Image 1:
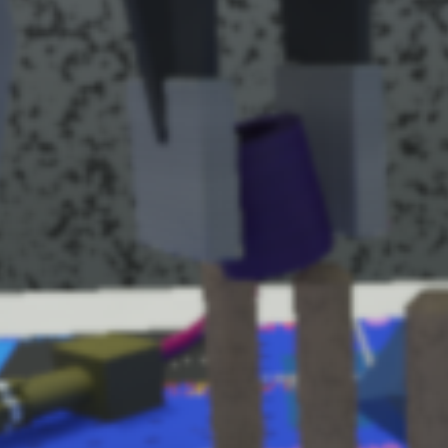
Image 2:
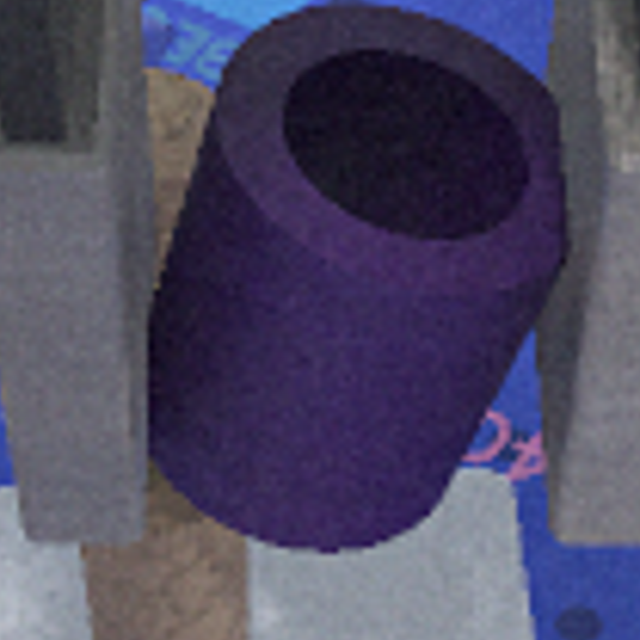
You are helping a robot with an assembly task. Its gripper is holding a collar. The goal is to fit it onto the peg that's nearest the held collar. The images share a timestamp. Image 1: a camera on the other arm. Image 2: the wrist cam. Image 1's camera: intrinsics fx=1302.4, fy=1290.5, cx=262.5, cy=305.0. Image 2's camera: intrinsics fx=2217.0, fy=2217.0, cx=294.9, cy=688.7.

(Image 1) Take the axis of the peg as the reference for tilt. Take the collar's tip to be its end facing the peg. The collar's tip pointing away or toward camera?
away
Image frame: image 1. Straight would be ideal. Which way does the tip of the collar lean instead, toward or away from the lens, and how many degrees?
Away from the lens, 7°
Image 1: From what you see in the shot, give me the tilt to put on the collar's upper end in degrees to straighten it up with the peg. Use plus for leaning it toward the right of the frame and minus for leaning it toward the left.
13°
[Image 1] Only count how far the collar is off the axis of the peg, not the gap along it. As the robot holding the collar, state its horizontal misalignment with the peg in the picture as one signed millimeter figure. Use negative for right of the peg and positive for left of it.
+6.4 mm
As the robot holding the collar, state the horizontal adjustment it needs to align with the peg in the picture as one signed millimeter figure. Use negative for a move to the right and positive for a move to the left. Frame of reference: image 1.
-6.4 mm
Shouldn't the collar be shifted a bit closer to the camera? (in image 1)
No
